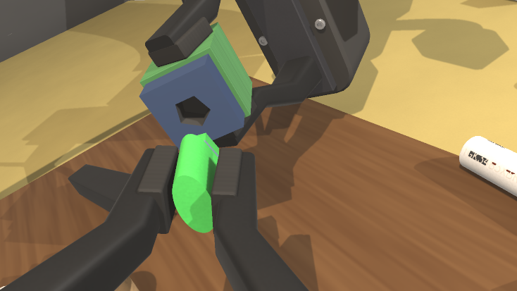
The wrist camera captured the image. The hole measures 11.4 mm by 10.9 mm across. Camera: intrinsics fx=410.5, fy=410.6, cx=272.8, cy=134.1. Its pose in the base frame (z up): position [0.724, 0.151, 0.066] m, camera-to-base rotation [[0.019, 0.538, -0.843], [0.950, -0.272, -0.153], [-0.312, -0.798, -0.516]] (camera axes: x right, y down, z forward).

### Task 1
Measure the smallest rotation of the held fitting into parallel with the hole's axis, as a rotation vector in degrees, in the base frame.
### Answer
[0, 3, -6]
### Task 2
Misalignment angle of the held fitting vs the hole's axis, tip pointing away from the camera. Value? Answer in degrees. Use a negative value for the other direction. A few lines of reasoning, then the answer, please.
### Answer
If it were straight, the held fitting would be seen about 35° from end-on
It's seen about 30° from end-on
Its rear end leans 35 - 30 = 5° towards the camera, so its tip points away from the camera
Final answer: 5
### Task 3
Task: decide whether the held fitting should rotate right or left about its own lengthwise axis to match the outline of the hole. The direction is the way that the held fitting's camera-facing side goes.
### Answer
Left
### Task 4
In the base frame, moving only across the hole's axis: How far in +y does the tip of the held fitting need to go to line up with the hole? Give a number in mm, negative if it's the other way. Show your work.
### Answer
Move right ≈ -5.3 mm, along [0.00, 0.81, -0.59]
Move away from the camera ≈ -5.6 mm, along [0.00, -0.59, -0.81]
y: -5.3 × 0.81 + -5.6 × -0.59 = -1.0 mm
Final answer: -1.0
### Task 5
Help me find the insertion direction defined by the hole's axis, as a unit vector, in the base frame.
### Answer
[-1.00, 0.00, 0.00]
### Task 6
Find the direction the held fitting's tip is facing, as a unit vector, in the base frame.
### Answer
[-0.99, -0.10, -0.04]
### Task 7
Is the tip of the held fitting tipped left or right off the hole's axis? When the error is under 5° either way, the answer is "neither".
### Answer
neither
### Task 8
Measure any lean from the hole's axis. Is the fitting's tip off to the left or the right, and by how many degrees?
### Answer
The left, 3°
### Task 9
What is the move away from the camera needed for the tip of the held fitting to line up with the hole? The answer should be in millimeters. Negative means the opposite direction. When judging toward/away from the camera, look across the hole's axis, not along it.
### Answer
-5.6
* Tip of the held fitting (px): [200, 147]
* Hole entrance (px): [192, 112]
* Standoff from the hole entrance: 10.4 mm
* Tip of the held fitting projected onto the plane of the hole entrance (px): [204, 130]
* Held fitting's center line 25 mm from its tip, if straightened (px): [188, 201]
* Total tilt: 6°
